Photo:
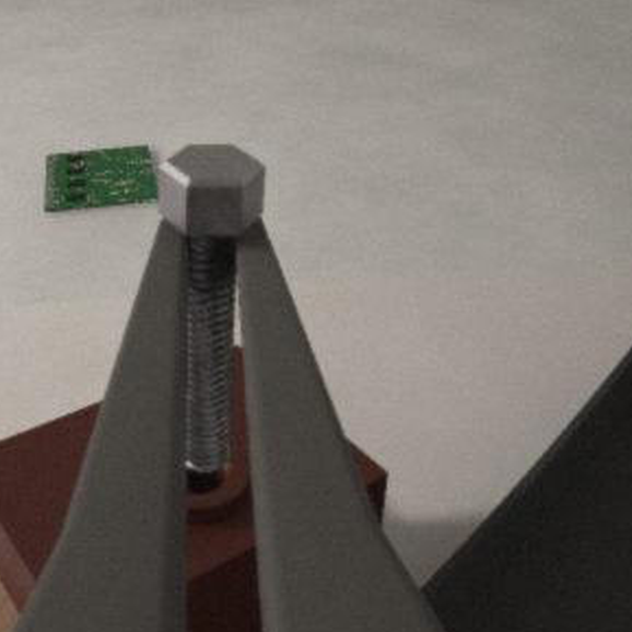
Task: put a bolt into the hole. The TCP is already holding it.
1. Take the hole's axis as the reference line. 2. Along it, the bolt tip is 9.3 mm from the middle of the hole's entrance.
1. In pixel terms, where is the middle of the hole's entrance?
(200, 472)

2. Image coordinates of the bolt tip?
(205, 457)

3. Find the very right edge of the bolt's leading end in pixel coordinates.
(228, 456)

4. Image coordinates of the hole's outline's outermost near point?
(201, 489)

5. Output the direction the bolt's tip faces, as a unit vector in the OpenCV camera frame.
[-0.04, 0.89, 0.46]

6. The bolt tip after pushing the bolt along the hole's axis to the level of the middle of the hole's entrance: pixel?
(208, 495)

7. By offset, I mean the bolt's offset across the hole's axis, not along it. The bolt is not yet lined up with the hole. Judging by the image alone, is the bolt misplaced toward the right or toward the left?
Toward the right

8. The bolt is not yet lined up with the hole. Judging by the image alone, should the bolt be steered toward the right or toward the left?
Toward the left

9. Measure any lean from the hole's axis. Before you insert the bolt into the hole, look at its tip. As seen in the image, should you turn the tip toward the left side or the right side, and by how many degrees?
The right side, 3.5 degrees

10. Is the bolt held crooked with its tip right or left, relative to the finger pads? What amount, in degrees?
left, 3.5°

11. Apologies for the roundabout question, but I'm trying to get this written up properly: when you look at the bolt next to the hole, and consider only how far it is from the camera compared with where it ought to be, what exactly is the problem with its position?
It's too close to the camera

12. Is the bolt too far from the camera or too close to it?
Too close to the camera, by 6.0 mm.
